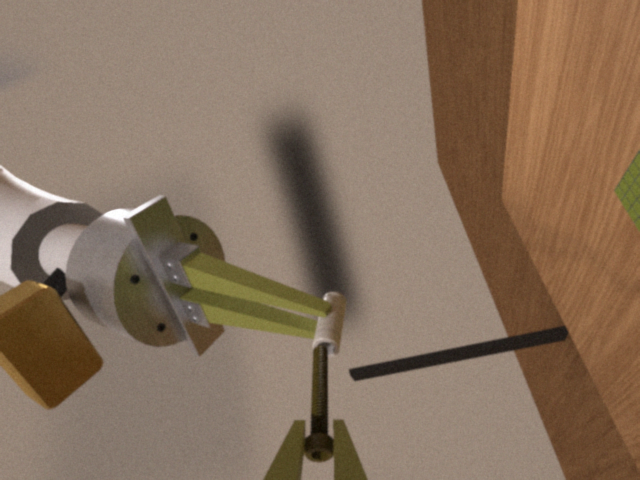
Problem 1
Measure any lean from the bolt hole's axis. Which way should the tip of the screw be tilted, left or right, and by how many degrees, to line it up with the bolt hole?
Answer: Right, 8 degrees
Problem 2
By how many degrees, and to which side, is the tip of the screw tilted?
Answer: 8° to the left
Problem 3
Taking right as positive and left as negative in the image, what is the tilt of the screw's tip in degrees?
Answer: -8°
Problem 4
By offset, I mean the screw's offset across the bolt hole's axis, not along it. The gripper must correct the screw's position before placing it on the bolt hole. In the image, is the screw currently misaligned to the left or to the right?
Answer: To the left
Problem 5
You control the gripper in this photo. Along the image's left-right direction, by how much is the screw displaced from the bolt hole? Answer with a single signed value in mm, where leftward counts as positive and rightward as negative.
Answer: +2.0 mm
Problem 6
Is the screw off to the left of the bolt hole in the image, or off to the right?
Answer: It's off to the left.
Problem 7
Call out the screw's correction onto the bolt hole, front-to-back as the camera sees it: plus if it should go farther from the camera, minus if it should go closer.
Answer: +3.1 mm
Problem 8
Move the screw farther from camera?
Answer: Yes
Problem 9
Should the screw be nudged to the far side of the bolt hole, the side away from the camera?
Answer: Yes
